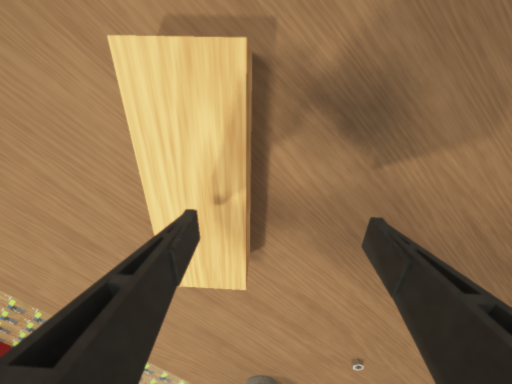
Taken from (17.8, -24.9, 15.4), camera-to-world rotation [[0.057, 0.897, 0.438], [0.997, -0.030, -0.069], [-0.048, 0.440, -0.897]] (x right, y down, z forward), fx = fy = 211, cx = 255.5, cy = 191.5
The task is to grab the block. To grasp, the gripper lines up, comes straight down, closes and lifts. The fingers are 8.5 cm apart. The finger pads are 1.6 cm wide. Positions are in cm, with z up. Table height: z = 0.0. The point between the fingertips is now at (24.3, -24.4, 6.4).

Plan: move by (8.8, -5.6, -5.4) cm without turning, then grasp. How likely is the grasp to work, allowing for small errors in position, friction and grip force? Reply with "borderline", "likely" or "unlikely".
unlikely

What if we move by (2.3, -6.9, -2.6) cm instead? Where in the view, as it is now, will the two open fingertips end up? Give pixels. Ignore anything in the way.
(119, 232) and (239, 237)
